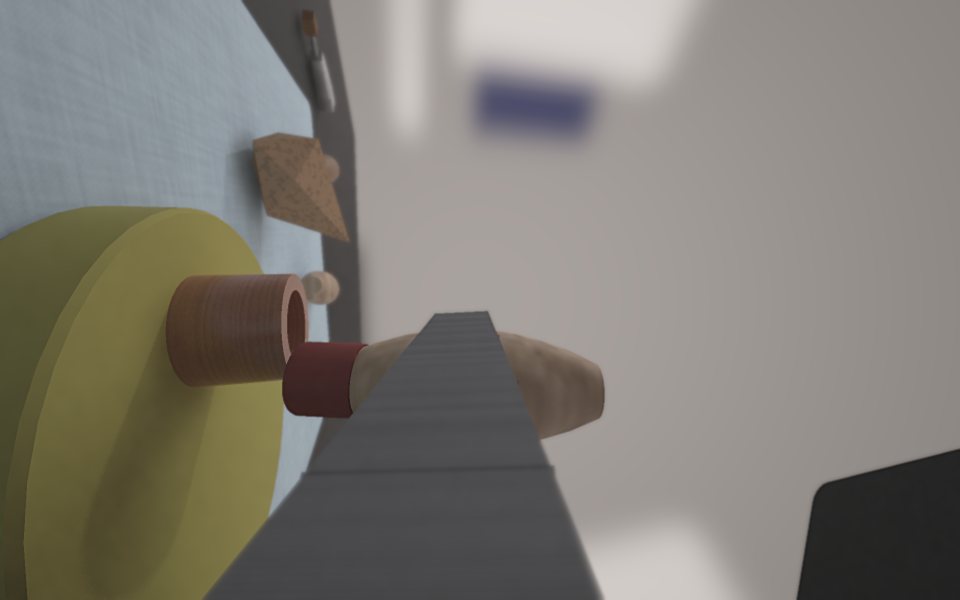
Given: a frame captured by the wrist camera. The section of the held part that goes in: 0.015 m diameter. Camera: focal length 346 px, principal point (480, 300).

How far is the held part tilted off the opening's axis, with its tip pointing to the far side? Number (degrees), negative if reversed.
15

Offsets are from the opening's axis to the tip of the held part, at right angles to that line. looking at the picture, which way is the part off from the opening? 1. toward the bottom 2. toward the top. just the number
1

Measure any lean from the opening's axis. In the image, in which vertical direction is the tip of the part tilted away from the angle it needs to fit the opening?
Up

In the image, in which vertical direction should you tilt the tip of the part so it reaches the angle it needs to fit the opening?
Down

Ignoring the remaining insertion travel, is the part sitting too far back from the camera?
No.

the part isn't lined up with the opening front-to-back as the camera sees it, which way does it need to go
back, away from the camera

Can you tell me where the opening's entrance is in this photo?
(297, 325)

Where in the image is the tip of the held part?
(302, 377)

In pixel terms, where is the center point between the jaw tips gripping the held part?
(469, 352)

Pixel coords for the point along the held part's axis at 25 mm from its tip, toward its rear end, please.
(423, 383)

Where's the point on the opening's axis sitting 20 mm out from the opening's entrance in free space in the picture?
(384, 321)

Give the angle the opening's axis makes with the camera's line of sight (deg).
77°

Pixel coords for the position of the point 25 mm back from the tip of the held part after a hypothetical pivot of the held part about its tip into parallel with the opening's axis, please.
(424, 367)

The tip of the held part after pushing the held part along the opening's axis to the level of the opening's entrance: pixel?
(283, 379)
